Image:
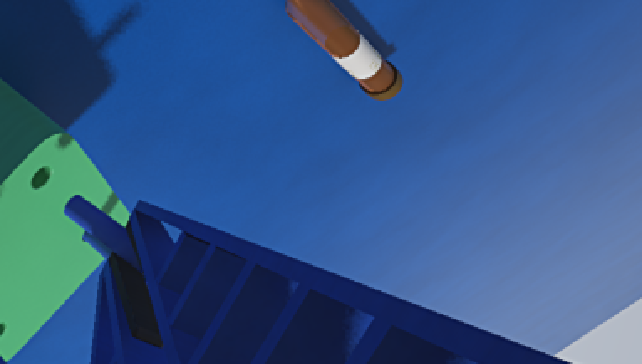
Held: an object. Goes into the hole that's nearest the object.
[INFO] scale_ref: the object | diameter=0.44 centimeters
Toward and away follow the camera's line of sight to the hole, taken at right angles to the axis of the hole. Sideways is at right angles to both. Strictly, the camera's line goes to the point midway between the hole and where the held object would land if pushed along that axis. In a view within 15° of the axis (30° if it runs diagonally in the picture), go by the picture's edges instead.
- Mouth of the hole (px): [41, 177]
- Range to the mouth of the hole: 14.0 cm
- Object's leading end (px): [73, 205]

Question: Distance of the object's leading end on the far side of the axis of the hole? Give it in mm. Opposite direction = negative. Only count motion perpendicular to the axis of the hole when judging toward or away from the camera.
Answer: 0

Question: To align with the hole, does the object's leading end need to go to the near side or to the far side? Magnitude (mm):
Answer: 0 mm
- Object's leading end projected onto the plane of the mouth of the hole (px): [41, 177]

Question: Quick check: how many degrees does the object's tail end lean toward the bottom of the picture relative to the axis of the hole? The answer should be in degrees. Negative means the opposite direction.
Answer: -4

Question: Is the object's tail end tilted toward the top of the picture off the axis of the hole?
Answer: Yes
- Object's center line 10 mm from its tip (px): [114, 235]
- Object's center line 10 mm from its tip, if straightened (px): [112, 239]

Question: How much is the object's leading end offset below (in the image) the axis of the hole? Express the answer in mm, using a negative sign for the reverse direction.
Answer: 0
